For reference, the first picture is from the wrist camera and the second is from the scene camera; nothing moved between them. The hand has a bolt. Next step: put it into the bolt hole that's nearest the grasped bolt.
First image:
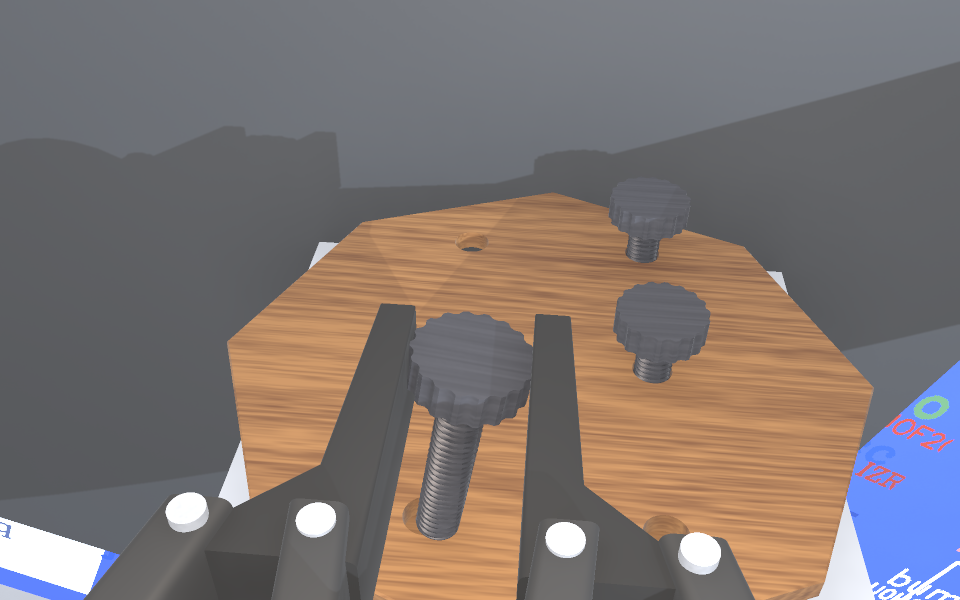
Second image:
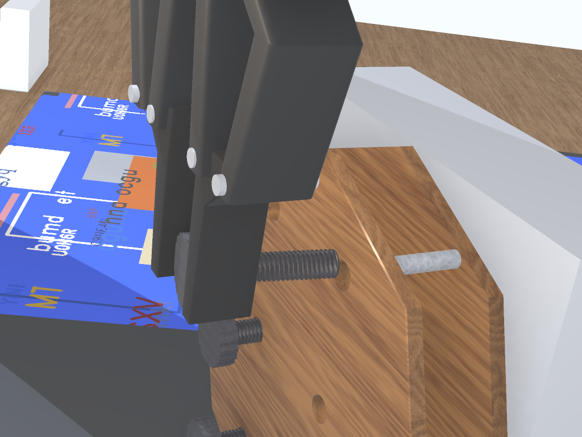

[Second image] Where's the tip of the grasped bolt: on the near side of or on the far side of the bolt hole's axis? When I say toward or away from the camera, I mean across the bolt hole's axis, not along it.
far side

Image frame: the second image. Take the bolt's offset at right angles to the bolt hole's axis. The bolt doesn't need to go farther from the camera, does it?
No, it doesn't.

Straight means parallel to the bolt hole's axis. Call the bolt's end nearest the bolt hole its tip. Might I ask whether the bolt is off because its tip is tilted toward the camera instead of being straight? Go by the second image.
Yes

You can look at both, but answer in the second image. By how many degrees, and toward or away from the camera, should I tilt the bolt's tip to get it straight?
7 degrees, away from the camera.

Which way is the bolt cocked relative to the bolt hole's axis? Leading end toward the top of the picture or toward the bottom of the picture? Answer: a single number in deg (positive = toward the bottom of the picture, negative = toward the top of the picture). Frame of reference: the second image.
4

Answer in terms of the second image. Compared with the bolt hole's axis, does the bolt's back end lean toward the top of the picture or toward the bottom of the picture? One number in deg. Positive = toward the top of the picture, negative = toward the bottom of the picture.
4

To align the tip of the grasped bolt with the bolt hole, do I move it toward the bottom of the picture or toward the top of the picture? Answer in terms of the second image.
down

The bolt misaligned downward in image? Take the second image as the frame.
No

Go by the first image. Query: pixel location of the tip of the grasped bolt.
[437, 522]

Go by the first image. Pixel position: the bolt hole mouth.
[426, 515]

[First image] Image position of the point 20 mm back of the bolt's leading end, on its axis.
[453, 447]

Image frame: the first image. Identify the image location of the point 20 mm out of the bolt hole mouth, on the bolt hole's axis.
[423, 440]

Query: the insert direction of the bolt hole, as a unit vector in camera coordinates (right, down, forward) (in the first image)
[-0.02, 0.78, 0.63]

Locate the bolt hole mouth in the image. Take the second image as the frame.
[342, 275]

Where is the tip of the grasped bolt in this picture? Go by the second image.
[334, 263]

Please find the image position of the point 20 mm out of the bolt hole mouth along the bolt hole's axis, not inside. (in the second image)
[274, 284]

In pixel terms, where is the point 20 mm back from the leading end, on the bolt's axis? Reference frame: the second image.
[262, 266]

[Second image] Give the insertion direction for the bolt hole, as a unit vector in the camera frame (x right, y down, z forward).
[0.89, -0.08, 0.45]

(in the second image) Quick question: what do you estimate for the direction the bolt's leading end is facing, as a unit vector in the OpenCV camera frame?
[0.95, -0.03, 0.32]

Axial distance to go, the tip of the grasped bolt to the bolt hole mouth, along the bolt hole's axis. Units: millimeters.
1.5 mm

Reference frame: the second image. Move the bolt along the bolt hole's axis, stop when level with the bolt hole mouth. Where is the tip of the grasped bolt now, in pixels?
[339, 262]

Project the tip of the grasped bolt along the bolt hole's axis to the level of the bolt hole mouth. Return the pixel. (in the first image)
[437, 528]

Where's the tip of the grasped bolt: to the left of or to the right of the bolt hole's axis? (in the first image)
right

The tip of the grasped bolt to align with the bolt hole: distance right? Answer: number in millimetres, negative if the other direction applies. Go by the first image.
-2.0

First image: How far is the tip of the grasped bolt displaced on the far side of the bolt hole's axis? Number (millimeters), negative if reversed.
-3.0
